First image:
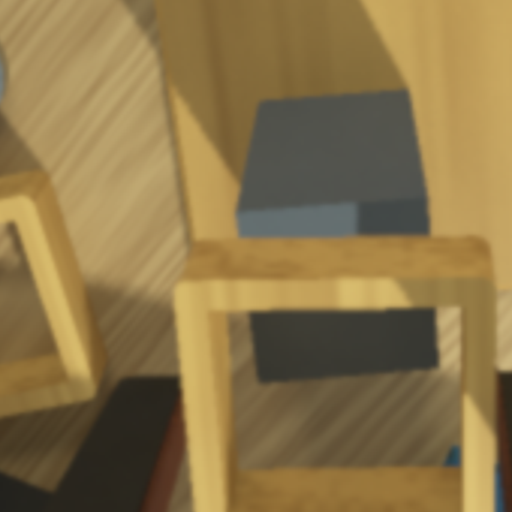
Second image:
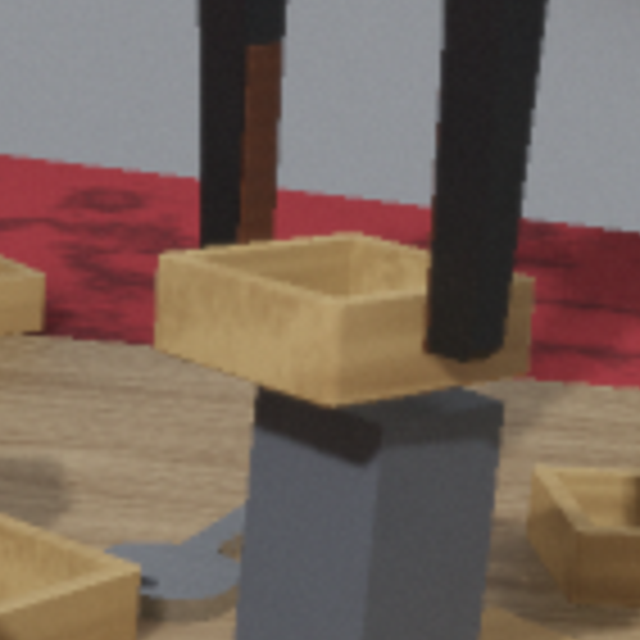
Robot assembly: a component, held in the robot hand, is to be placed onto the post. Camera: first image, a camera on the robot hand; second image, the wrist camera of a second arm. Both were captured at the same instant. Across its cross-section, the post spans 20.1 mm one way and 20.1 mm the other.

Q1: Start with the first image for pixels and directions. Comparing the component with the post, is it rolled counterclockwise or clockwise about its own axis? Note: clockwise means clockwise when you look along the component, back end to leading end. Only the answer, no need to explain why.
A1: clockwise
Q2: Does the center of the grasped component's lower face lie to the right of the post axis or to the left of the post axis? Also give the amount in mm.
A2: right, 0.5 mm
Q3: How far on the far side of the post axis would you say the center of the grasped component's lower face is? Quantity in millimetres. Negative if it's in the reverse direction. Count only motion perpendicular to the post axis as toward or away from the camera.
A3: 7.0
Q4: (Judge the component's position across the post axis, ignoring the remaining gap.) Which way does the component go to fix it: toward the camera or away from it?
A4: Toward the camera, 7.0 mm.
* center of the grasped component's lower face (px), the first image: (345, 369)
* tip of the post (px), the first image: (340, 293)
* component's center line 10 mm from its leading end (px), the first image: (341, 416)
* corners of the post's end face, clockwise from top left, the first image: (234, 212), (428, 196), (440, 368), (257, 384)
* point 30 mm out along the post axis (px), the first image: (340, 433)
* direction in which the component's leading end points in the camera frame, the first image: [-0.02, -0.42, 0.91]
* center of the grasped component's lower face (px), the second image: (340, 362)
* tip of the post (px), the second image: (381, 390)
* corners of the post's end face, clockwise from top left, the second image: (256, 379), (379, 358), (505, 401), (383, 425)
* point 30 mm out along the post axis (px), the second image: (406, 132)
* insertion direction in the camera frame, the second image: [-0.09, 0.97, 0.22]
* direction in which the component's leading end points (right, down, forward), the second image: [-0.05, 0.98, 0.19]
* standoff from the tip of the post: 4.2 mm
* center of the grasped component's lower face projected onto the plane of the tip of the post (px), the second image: (336, 398)
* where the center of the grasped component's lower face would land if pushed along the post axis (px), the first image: (345, 352)
